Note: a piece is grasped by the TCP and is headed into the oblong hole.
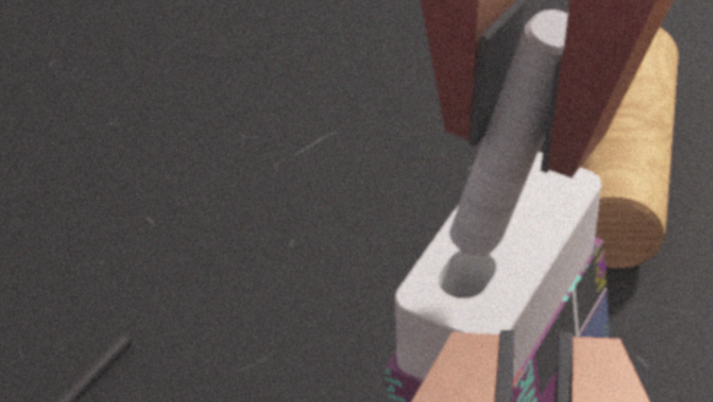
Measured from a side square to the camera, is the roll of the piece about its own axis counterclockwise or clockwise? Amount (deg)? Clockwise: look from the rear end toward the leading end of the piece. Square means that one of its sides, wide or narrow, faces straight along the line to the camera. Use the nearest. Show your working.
Across its leading end, its midline runs from (458, 227) to (492, 246)
Square to the camera, that would run from (457, 229) to (494, 244)
So it's rolled about 12° clockwise
Answer: Clockwise, 12 degrees
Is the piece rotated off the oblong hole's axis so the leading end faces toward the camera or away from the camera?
Toward
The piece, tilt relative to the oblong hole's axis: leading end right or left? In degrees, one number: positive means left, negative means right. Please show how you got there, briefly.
Leading end at (475, 236)
50 mm back along its center line: (549, 48)
If it were straight, that would be at (481, 55)
The difference has a component of 68.7 px right
At about 5.26 px/mm, that's 68.7 / 5.26 = 13.1 mm
Its rear end leans asin(13.1 / 50) = 15° that way, so its leading end points left
Answer: 15
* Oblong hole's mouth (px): (467, 273)
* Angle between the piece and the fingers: 11 degrees
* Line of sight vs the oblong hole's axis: 41 degrees
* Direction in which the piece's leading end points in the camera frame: [-0.33, 0.66, 0.68]
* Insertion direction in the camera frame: [-0.07, 0.60, 0.79]
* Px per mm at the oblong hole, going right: 4.5
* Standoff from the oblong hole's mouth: 12.8 mm
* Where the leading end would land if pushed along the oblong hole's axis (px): (474, 276)
